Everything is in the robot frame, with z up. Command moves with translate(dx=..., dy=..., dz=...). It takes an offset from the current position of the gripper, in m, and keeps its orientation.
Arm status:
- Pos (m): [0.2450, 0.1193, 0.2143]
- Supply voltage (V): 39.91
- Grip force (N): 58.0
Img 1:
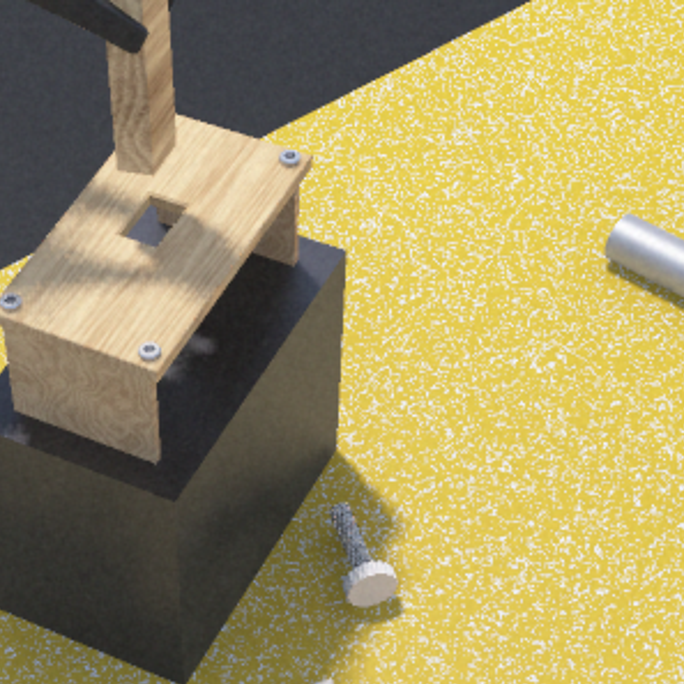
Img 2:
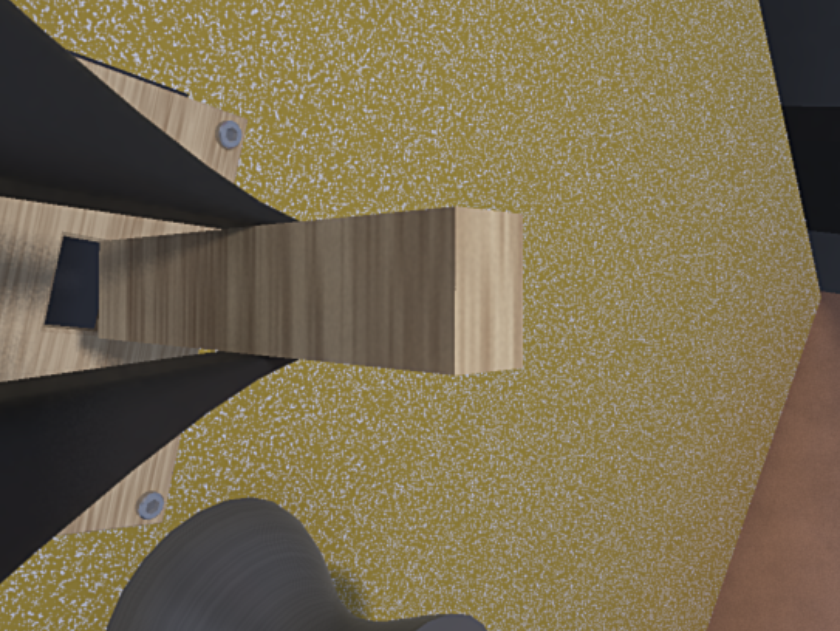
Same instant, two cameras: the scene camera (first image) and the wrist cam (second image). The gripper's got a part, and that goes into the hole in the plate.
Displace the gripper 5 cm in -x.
translate(dx=-0.0500, dy=0.0000, dz=0.0000)

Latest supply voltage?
39.91 V
